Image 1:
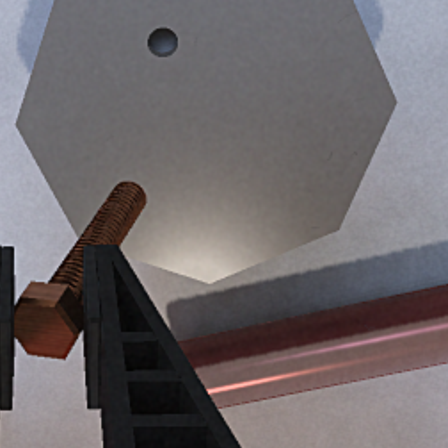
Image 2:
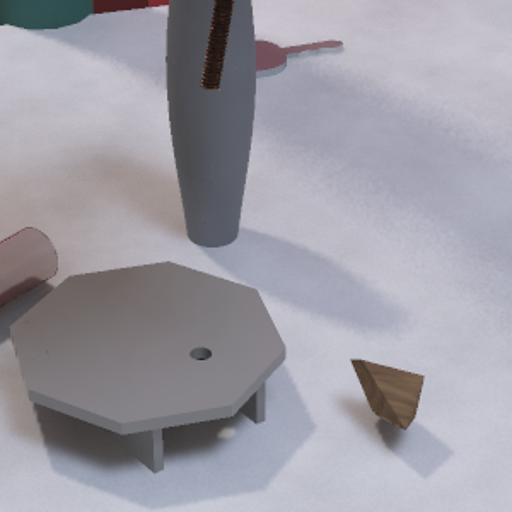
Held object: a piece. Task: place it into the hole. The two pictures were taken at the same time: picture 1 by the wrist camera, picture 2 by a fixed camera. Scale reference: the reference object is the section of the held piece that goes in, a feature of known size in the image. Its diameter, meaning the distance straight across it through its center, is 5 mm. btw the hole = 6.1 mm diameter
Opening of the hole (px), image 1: (162, 42)
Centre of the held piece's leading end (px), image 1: (130, 196)
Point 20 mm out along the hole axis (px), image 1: (163, 70)
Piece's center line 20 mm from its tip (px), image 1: (80, 271)
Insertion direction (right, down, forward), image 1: [0.10, -0.37, 0.92]
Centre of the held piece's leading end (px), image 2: (209, 88)
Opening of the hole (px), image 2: (200, 353)
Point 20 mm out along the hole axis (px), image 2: (199, 292)
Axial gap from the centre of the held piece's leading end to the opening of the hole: 77.4 mm
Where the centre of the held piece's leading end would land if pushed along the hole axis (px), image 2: (212, 346)
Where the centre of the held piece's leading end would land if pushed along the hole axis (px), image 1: (140, 48)

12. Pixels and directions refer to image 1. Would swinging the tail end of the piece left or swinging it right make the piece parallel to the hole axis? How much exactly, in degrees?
16° right

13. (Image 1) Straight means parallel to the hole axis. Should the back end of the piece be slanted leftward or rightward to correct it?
It should be slanted rightward.

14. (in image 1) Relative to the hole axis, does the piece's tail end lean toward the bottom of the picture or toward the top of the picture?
Down

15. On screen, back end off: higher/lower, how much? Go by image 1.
Lower, 6°

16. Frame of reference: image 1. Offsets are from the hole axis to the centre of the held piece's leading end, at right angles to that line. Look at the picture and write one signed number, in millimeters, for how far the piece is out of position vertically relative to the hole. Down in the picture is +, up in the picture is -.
+1.3 mm

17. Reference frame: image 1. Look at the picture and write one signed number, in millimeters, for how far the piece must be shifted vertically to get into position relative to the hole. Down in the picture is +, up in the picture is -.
-1.3 mm

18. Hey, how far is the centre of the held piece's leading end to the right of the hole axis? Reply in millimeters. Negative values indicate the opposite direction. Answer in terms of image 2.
3.2

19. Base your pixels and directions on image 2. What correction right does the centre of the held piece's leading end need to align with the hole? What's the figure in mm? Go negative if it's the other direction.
-3.2
